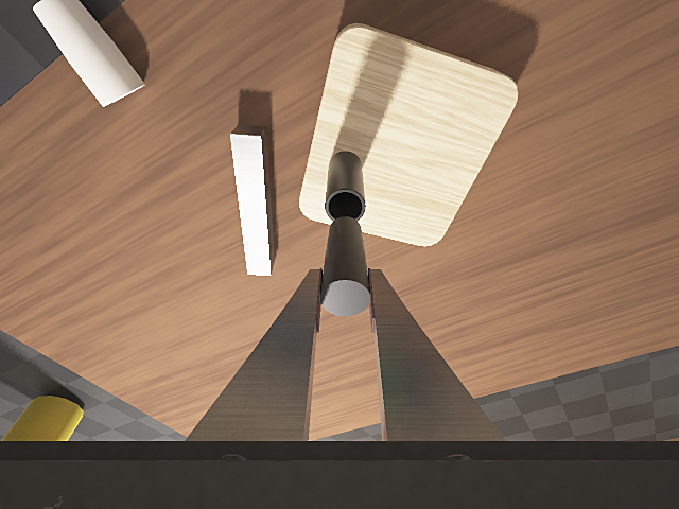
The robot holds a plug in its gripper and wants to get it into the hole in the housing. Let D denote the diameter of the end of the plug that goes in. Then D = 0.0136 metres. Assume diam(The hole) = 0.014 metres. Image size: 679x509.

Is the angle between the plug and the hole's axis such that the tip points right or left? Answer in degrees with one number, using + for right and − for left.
0
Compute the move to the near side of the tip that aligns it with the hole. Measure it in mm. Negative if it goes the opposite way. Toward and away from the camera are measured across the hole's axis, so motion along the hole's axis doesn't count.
0.0
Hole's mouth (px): (345, 207)
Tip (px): (345, 230)
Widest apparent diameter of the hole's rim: 34 px
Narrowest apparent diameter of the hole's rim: 30 px
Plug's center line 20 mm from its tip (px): (345, 264)
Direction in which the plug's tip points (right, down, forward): [0.00, -0.61, 0.79]
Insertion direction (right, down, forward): [0.00, -0.61, 0.79]
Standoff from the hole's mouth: 17.2 mm
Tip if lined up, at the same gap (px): (345, 230)
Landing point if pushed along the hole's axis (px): (345, 207)
